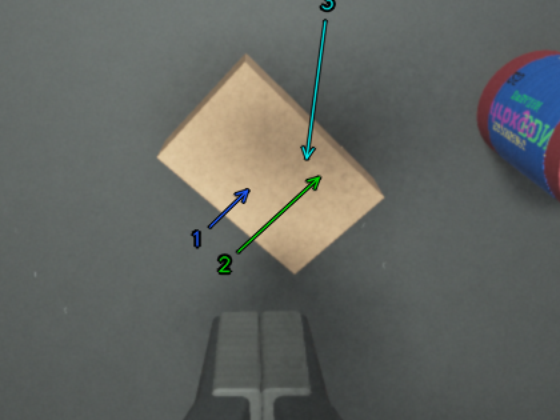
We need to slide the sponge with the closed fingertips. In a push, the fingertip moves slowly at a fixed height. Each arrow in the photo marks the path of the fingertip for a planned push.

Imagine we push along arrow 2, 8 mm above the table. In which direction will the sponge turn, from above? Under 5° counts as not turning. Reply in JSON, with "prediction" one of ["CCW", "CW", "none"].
{"prediction": "CCW"}
